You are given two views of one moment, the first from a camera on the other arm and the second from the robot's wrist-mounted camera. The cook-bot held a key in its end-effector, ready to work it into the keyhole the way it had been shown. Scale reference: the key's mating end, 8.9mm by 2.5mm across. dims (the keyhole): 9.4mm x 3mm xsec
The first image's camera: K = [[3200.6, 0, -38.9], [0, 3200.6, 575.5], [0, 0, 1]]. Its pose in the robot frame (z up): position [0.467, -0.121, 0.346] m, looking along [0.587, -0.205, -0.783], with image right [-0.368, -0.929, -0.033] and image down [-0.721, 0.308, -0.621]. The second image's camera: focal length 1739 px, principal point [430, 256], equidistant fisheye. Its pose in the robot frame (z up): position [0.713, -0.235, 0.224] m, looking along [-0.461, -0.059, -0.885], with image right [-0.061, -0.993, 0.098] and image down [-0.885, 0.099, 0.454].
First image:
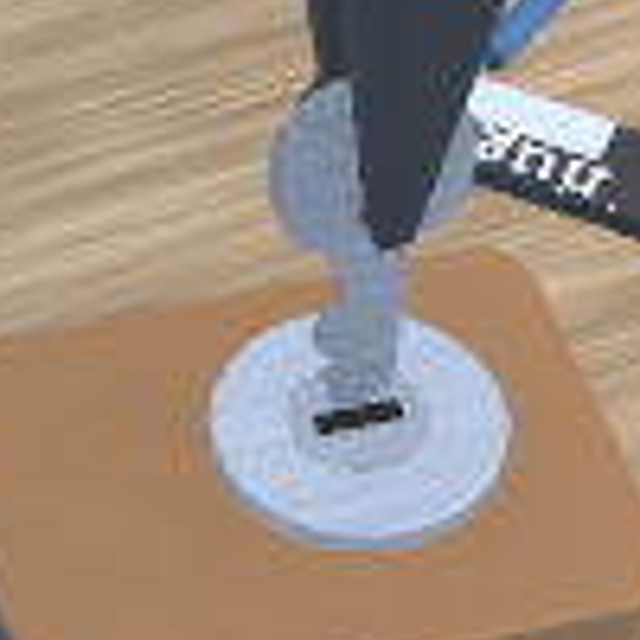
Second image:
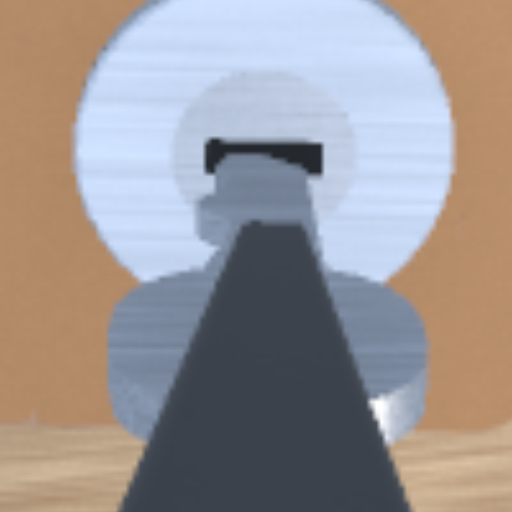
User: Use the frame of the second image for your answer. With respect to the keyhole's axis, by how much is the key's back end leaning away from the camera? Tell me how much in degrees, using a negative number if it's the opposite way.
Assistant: -3
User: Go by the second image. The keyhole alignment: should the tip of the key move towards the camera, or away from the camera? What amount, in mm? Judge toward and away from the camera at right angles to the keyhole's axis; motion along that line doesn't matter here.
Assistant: Away, 0.3 mm
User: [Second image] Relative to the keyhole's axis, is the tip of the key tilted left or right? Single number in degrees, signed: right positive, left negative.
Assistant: -2
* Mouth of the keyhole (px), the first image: [358, 417]
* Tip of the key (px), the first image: [345, 400]
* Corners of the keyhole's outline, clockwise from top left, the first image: [310, 415], [397, 397], [406, 418], [319, 436]
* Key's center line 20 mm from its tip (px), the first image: [361, 255]
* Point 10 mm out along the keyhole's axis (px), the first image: [364, 351]
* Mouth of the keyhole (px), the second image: [264, 157]
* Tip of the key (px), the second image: [245, 169]
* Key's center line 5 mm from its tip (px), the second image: [248, 193]
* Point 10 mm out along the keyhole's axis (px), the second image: [265, 211]
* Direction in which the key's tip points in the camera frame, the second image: [-0.14, -0.41, 0.90]
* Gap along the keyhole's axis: 2.9 mm
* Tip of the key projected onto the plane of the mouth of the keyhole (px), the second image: [245, 154]
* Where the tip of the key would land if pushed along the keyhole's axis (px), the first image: [343, 418]
